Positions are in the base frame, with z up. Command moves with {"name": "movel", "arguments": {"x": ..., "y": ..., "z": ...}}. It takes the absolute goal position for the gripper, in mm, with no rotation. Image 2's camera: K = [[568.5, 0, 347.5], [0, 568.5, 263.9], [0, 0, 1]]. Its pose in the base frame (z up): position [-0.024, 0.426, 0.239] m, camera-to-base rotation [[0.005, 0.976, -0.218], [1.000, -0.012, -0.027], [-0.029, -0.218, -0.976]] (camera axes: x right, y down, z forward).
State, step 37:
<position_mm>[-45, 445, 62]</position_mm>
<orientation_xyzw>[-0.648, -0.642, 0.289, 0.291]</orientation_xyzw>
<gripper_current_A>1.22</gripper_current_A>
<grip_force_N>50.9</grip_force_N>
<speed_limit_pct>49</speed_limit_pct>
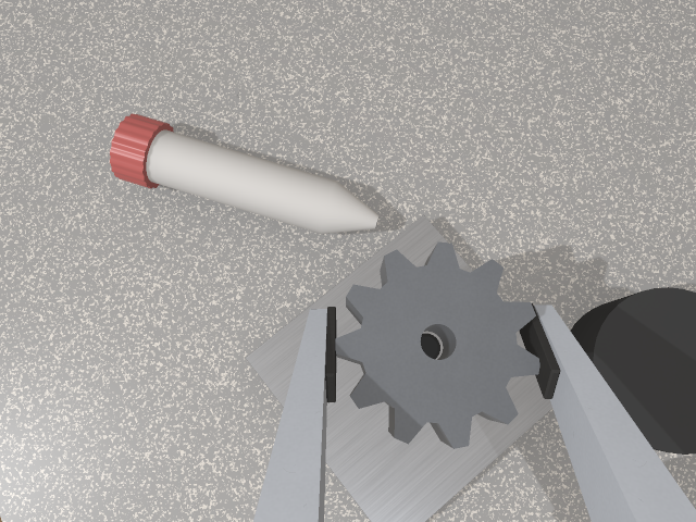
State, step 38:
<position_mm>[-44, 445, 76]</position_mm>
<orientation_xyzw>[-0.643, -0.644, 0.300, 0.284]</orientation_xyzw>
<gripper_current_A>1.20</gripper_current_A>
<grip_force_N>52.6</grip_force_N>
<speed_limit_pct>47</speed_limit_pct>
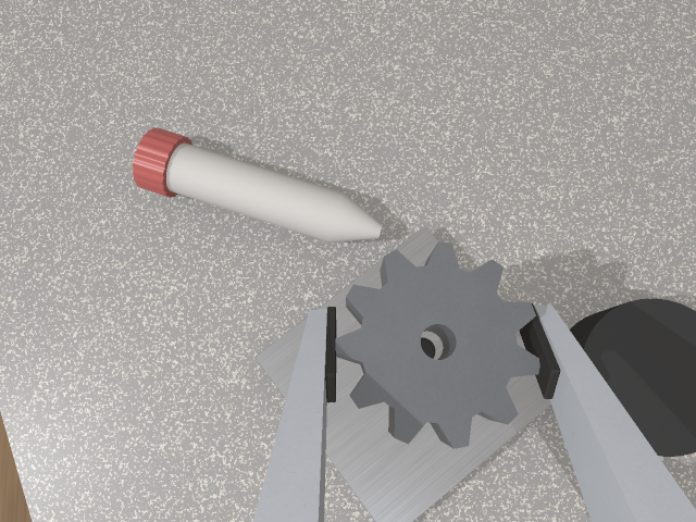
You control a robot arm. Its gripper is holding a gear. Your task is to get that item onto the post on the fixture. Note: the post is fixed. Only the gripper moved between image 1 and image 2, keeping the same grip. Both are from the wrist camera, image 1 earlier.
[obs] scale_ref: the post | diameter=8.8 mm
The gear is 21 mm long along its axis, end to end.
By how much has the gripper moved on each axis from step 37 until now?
[1, 0, 14]

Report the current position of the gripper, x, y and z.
[-44, 445, 76]

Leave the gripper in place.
{"name": "movel", "arguments": {"x": -44, "y": 445, "z": 76}}
